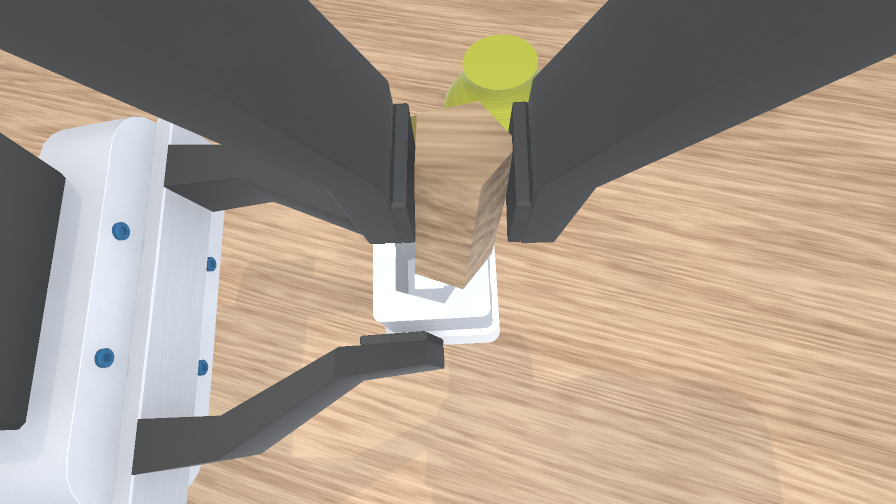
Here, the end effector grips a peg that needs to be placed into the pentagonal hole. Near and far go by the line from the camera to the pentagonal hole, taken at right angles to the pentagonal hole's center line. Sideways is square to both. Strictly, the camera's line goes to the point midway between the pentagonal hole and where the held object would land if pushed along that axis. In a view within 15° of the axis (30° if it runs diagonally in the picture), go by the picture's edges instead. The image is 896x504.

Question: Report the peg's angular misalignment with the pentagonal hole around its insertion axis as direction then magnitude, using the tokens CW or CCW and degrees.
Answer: CW 2

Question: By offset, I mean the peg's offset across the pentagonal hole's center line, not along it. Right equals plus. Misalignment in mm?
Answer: 5 mm

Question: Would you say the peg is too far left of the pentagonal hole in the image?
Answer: No

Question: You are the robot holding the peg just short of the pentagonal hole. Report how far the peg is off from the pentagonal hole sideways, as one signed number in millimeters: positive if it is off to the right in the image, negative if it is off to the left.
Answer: +5 mm

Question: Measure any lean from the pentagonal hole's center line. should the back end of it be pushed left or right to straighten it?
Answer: left

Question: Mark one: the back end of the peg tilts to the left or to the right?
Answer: right

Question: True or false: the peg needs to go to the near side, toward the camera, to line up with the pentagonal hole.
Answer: False

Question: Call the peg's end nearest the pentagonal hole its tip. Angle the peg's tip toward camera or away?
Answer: away
